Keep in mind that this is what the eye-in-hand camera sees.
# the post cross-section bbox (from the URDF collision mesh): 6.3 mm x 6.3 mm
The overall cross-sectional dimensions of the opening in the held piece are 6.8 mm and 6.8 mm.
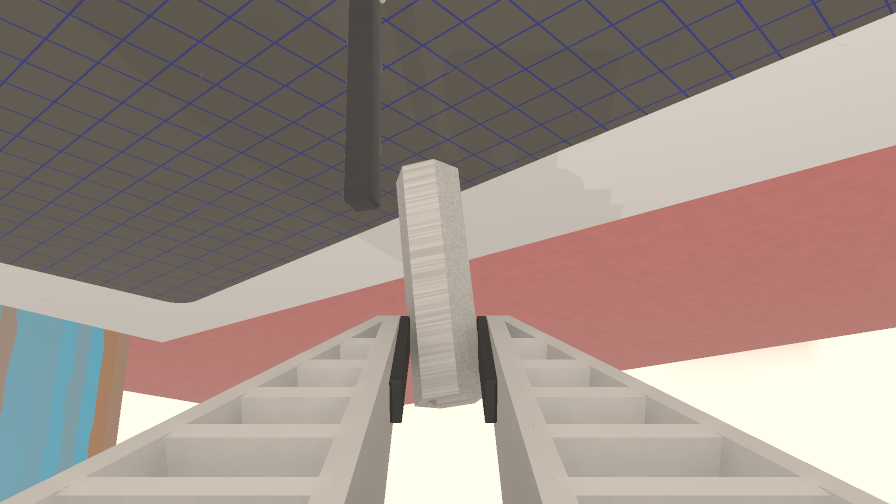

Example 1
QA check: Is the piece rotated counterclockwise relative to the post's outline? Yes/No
No

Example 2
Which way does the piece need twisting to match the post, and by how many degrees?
Counterclockwise, 4°

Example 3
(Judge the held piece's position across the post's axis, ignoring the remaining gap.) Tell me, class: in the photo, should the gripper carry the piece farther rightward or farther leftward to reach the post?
It should carry it farther leftward.

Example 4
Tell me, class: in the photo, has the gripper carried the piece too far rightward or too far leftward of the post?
It has carried it too far rightward.

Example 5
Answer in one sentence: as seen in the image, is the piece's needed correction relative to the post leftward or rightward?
Its needed correction is leftward.

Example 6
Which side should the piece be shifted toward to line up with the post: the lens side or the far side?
the far side

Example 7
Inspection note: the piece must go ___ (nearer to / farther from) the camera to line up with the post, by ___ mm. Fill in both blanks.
Farther from, 16.2 mm

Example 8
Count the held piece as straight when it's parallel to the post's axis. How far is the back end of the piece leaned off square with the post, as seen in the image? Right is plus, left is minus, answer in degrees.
4°
